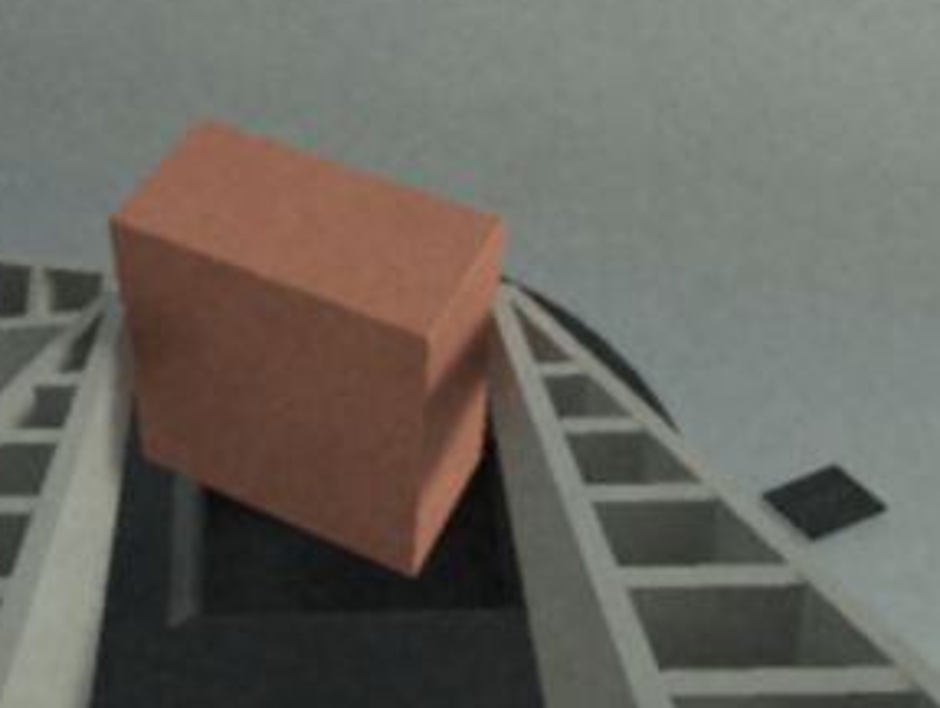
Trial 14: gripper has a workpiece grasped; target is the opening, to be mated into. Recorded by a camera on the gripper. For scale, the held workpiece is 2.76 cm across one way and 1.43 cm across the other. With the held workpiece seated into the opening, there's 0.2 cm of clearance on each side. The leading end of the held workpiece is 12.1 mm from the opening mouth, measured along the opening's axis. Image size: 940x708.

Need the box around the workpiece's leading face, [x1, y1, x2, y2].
[144, 355, 478, 579]

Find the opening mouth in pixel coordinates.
(351, 515)

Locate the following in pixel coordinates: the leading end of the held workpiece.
(311, 459)

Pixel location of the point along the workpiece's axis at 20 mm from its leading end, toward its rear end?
(308, 312)

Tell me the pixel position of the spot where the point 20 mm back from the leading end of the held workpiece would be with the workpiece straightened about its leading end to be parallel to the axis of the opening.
(305, 342)

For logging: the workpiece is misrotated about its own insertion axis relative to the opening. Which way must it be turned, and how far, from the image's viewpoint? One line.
counterclockwise 29 degrees

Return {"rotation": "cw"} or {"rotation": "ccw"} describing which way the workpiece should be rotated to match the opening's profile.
{"rotation": "ccw"}

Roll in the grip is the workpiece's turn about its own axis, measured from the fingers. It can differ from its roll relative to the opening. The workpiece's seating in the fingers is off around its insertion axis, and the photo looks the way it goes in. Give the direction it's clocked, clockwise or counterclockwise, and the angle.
clockwise, 29°

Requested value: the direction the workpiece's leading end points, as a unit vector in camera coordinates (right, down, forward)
[0.02, 0.72, 0.69]

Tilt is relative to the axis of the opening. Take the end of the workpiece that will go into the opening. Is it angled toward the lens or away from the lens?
Toward the lens

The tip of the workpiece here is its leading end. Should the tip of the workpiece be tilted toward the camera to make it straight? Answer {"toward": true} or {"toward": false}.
{"toward": false}
